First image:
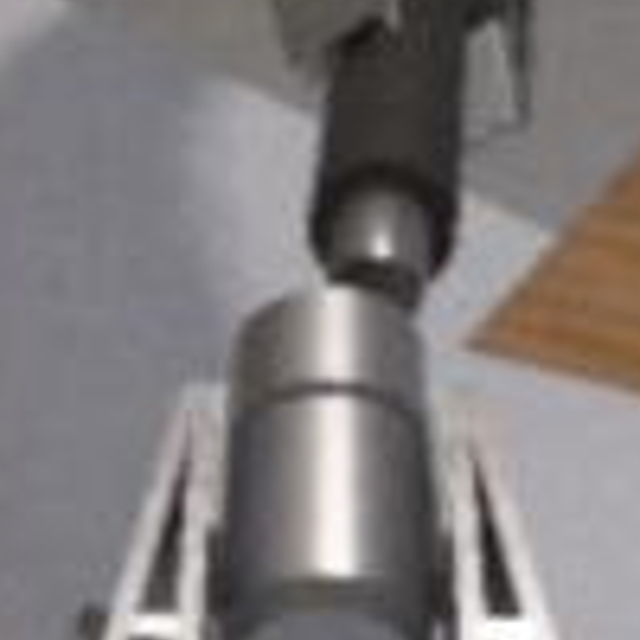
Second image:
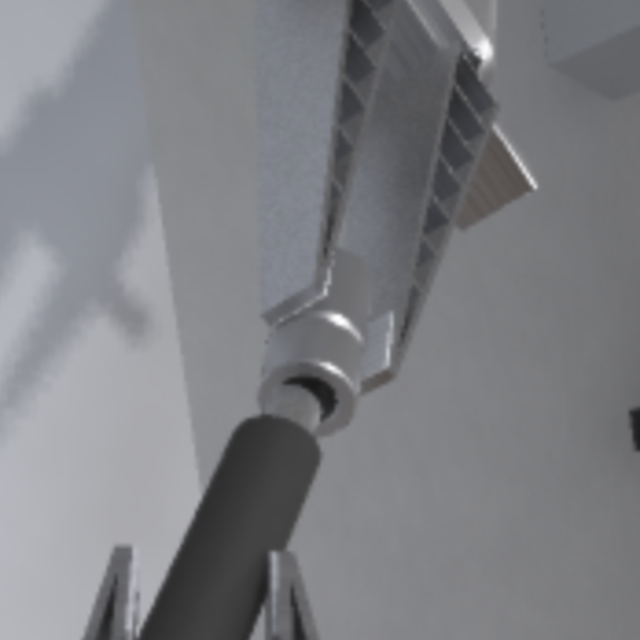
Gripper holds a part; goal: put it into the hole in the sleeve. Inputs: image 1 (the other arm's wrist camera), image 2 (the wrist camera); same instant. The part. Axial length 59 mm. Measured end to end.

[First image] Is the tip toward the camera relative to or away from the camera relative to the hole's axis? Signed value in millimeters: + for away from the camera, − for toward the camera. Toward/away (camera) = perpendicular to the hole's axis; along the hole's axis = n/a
-2
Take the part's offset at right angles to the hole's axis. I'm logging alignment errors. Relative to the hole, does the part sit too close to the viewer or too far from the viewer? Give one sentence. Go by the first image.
It sits too close to the viewer.
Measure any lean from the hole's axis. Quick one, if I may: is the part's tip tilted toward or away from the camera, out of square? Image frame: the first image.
Toward
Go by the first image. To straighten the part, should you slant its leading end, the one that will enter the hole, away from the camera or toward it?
away
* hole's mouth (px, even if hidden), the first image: (328, 354)
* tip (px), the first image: (376, 293)
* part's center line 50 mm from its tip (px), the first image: (402, 26)
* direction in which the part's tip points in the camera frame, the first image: [-0.09, 0.65, -0.75]
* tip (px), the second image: (294, 405)
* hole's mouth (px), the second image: (306, 401)
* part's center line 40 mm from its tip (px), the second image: (210, 600)
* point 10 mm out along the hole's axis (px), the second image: (298, 444)
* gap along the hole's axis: 6 mm
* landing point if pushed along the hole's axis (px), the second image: (299, 381)
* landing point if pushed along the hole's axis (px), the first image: (376, 341)
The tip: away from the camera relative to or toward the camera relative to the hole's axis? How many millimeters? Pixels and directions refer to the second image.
toward, 4 mm
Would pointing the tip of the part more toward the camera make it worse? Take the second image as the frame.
Yes
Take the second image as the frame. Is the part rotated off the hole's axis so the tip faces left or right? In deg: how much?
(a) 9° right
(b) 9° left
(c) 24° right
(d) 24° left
a
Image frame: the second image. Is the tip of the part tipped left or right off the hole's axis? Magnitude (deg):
right, 9°
